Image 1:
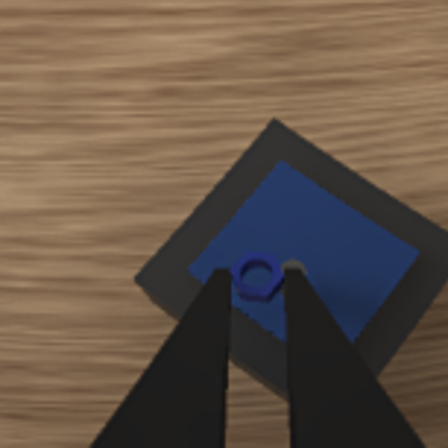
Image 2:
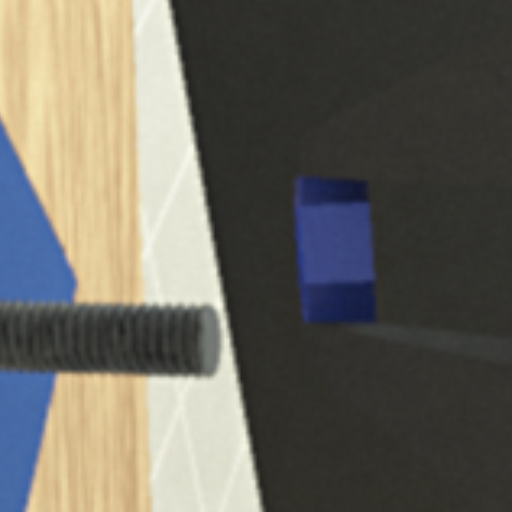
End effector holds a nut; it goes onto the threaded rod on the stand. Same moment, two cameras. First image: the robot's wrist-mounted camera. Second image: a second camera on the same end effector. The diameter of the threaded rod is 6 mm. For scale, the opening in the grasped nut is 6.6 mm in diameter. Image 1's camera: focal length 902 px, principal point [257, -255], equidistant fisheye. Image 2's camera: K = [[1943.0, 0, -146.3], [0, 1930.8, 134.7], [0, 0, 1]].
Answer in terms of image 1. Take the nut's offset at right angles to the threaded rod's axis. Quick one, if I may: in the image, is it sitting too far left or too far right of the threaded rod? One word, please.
left
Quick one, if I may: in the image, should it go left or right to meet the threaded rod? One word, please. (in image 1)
right
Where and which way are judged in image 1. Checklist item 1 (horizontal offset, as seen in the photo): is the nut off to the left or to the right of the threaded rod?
Left
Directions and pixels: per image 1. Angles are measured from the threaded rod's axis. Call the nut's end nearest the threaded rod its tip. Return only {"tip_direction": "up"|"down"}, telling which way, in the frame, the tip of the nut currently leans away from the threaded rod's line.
{"tip_direction": "down"}
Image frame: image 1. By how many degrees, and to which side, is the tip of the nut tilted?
3° to the right
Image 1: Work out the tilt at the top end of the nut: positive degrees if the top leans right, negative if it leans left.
-3°
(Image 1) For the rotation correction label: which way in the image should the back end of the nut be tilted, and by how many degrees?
Right, 3°
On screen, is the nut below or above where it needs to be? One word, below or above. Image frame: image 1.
below
